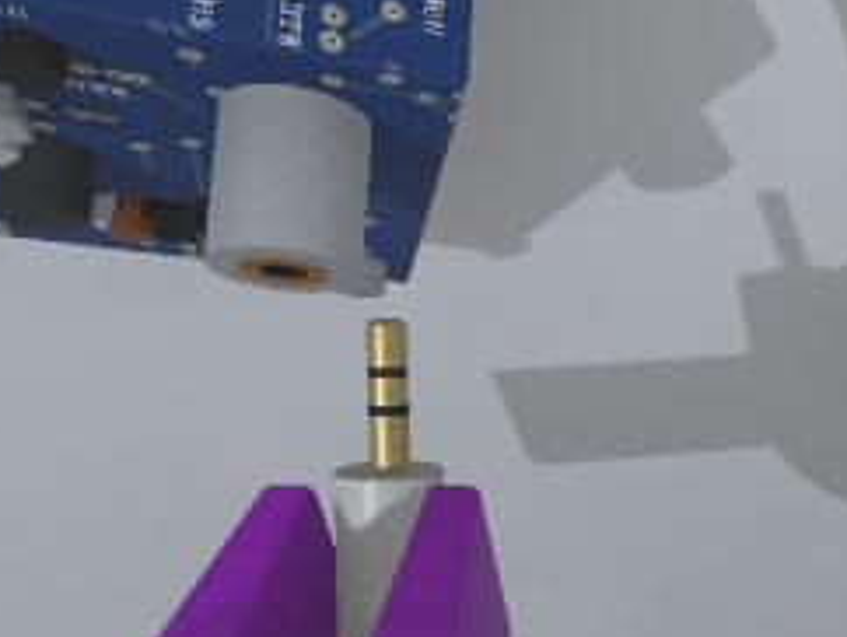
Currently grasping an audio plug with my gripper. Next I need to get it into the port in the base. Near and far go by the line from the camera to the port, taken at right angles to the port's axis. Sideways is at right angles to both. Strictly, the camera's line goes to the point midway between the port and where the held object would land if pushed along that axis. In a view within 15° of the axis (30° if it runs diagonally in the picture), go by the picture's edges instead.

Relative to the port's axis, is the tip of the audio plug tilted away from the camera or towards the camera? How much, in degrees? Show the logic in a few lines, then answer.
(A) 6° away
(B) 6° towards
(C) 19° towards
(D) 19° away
If it were straight, the audio plug would be seen about 75° from end-on
It's seen about 94° from end-on
Its rear end leans 94 - 75 = 19° away from the camera, so its tip points towards the camera
Final answer: C
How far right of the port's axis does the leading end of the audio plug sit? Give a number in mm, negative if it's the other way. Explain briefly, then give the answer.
Tip at [386, 319], port at [284, 271]
Gap along the axis ≈ 4.4 mm
Pushed straight in, it lands at [389, 272]
Its miss has a component of 104.8 px right
Scale that way ≈ 11.88 px/mm
Offset = 104.8 / 11.88 = 8.8 mm
Final answer: +8.8
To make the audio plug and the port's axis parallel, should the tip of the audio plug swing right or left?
Right
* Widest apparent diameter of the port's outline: 50 px
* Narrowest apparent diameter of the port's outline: 13 px
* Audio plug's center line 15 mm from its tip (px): [390, 480]
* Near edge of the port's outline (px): [284, 264]
